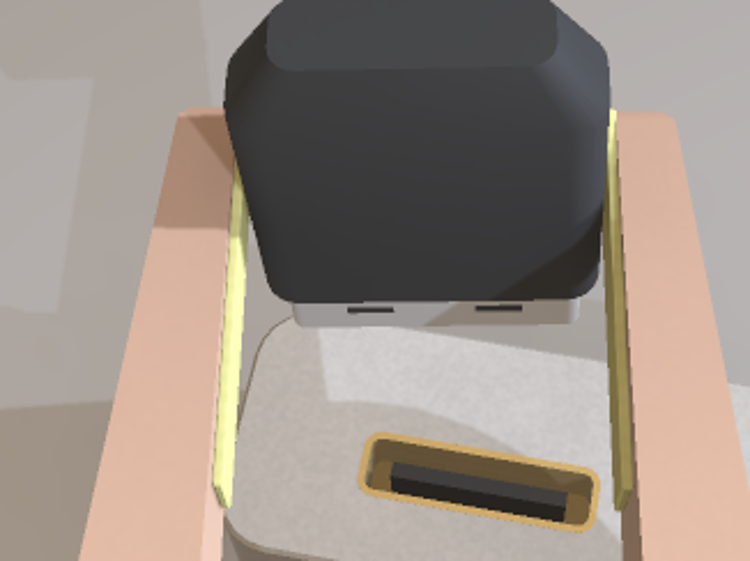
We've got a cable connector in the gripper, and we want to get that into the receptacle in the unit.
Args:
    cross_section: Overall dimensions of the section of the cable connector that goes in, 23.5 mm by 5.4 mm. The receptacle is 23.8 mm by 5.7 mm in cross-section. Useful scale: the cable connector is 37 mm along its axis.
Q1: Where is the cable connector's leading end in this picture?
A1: (436, 298)
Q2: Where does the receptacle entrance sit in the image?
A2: (478, 481)
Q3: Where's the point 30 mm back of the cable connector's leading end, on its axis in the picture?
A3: (417, 91)
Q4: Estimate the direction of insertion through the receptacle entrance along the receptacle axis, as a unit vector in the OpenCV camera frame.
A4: [0.02, 0.52, 0.85]
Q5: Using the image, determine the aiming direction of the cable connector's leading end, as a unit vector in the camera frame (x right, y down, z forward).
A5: [0.04, 0.56, 0.82]
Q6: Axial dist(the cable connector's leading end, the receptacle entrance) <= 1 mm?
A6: No
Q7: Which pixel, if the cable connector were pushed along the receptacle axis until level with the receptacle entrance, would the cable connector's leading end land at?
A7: (443, 480)
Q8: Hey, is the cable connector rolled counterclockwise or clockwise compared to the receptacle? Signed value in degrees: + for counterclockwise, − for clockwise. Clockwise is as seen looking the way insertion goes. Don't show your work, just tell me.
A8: 10.4
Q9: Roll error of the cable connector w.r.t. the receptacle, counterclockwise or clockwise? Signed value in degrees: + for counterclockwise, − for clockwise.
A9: 10.4
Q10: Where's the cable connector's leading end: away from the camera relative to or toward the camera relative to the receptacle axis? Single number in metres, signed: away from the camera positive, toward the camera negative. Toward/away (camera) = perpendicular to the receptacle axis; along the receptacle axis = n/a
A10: 0.000
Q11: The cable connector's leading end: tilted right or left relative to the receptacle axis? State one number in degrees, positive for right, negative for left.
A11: 1.6
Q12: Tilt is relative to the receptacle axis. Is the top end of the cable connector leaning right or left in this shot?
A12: Left.
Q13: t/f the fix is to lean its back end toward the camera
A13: true
